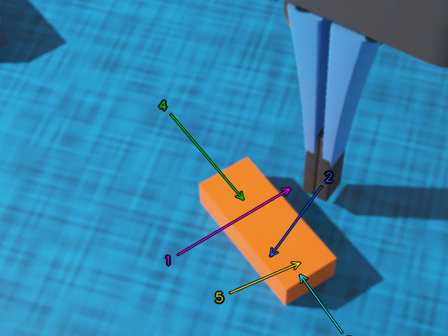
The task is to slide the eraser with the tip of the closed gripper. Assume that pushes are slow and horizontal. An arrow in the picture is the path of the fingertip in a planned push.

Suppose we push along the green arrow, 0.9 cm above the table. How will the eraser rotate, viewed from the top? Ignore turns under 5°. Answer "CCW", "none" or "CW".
none
